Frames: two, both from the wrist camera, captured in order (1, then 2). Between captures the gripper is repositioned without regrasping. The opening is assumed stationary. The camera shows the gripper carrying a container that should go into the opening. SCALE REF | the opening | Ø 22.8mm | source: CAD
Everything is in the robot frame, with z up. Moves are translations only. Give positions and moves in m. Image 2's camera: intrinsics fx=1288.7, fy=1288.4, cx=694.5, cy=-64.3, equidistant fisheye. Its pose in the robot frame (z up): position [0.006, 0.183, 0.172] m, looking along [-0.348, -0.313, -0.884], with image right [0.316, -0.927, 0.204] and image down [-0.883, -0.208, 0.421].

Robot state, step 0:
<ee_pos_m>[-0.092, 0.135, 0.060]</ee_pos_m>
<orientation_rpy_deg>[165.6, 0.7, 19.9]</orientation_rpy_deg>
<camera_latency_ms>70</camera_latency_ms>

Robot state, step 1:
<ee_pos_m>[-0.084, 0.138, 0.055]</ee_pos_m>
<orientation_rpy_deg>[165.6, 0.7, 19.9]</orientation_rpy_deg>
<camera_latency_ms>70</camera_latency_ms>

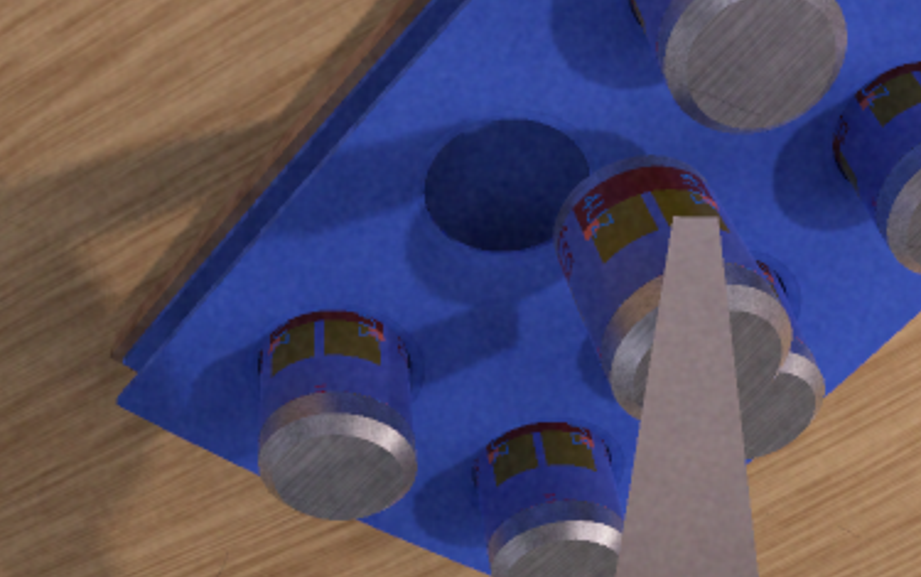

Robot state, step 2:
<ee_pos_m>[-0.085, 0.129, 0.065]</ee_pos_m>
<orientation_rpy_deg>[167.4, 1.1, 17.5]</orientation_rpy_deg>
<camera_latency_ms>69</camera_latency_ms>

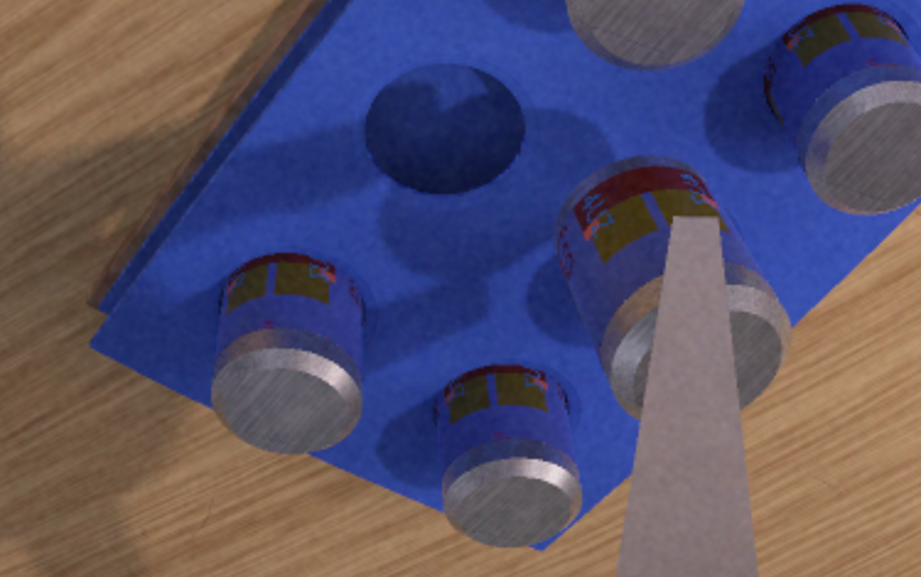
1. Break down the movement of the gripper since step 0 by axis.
[0.007, -0.006, 0.005]
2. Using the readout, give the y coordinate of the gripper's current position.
0.129
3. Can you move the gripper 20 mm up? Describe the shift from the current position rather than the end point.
[0.000, 0.000, 0.020]
